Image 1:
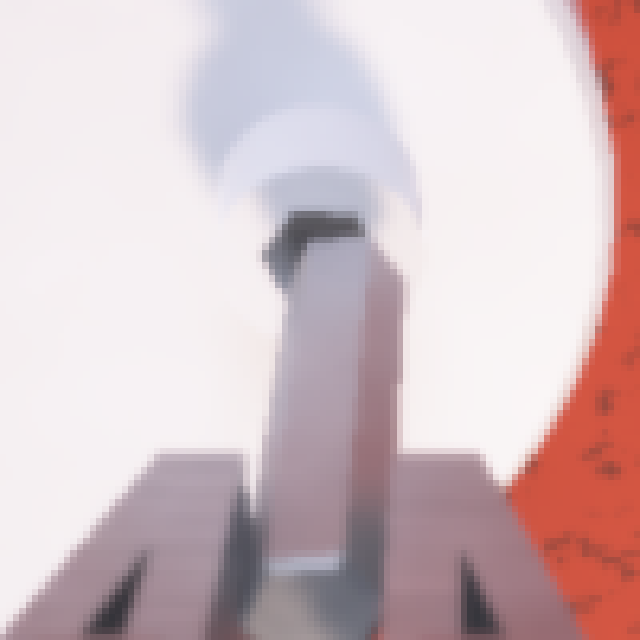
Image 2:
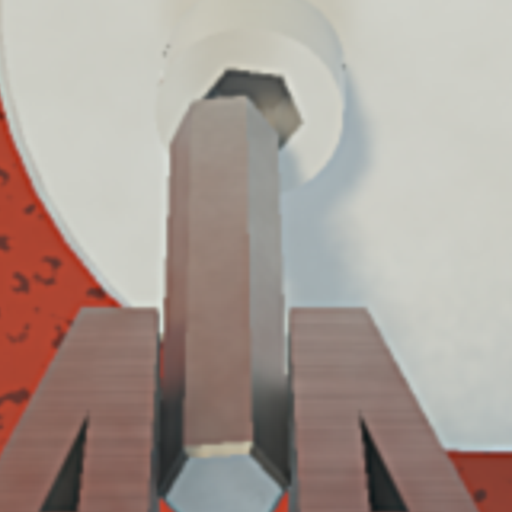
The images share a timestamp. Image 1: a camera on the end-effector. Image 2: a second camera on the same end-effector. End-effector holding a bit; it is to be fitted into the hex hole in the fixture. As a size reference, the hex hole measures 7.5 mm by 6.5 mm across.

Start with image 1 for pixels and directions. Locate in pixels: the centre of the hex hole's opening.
(320, 259)

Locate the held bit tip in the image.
(346, 282)

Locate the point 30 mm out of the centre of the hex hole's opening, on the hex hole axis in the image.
(326, 572)

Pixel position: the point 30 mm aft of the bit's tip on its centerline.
(318, 553)

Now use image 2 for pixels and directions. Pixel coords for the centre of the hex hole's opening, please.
(248, 115)

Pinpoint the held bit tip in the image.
(223, 134)

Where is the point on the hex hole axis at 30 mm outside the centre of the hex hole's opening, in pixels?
(221, 347)

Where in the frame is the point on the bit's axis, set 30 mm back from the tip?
(223, 425)

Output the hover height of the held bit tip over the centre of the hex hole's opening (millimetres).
2.9 mm

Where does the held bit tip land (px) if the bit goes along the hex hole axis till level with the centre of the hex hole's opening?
(226, 115)

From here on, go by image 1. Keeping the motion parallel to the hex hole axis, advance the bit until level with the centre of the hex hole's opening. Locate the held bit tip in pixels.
(345, 257)

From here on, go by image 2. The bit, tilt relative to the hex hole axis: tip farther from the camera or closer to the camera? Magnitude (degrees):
Closer, 6 degrees

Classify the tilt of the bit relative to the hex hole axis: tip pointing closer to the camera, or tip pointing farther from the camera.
Closer

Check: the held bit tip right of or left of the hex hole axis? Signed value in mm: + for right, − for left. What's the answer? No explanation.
-1.5

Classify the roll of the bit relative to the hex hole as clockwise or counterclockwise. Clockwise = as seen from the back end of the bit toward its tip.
Counterclockwise

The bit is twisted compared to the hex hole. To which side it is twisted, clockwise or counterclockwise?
Counterclockwise

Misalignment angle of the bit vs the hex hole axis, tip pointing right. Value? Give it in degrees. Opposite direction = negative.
-4

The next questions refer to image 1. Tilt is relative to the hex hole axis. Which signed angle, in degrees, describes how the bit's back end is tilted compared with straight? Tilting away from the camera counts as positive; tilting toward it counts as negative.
-6°

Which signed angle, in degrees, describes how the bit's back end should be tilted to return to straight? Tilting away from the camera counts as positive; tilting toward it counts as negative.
+6°
